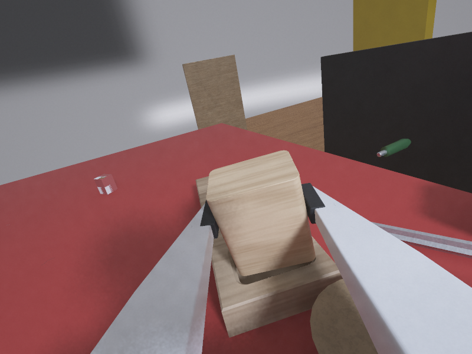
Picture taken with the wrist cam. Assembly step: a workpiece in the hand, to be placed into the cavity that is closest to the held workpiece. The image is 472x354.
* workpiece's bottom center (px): (273, 248)
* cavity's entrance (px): (269, 254)
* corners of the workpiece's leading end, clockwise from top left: (237, 238), (303, 222), (317, 260), (239, 277)
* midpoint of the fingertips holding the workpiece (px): (258, 197)
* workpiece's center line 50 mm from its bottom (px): (250, 175)
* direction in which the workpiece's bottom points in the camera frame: [0.29, 0.82, 0.50]
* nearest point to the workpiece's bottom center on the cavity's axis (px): (268, 246)
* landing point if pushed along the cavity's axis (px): (274, 256)
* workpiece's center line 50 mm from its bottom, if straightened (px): (260, 167)

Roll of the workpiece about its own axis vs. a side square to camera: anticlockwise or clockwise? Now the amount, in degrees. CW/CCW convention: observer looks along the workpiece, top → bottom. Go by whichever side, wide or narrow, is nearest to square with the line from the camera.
clockwise, 5 degrees

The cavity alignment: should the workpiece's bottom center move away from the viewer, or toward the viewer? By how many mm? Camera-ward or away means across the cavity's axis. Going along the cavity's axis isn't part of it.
away, 2.2 mm

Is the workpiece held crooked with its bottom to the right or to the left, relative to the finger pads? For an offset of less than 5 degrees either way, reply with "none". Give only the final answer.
right

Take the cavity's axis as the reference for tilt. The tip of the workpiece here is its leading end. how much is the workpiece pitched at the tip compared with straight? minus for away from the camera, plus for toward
-7°

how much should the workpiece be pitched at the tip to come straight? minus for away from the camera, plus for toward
+7°

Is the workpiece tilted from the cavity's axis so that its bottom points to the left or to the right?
right

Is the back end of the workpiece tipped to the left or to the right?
left

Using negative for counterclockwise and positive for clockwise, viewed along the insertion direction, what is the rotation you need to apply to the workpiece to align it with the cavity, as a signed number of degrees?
-13°
